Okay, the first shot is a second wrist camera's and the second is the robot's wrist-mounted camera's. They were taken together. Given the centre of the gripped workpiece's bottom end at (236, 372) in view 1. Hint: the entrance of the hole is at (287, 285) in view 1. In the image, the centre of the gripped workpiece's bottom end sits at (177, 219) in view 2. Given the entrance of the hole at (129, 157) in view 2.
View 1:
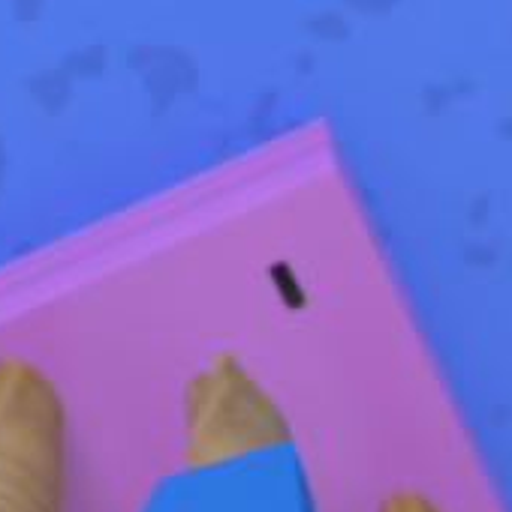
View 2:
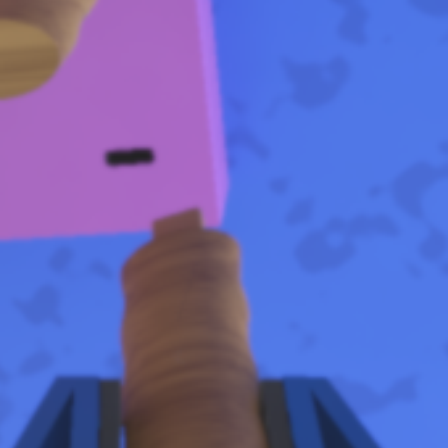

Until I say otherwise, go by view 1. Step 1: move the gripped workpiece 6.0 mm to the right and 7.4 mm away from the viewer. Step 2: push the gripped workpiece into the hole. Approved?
Not yet. Swing the gripped workpiece's tail end 8° away from the viewer, pivoting on its tip. Roll it 11° clockwise, as seen from its tail end. Then make that move, and push it straight in.
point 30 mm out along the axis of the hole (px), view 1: (317, 452)
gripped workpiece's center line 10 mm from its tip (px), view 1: (238, 422)
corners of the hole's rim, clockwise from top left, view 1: (265, 267), (285, 258), (308, 304), (289, 312)
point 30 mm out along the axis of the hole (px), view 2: (90, 272)
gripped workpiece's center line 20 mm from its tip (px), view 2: (183, 311)
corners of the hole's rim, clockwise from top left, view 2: (102, 150), (153, 146), (155, 164), (105, 167)
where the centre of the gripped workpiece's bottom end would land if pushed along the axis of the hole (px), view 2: (201, 122)
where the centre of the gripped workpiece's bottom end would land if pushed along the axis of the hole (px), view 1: (218, 231)

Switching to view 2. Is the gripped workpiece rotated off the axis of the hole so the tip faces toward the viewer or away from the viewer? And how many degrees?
2° away

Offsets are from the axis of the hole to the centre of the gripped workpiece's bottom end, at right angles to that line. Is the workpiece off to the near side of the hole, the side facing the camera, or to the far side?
near
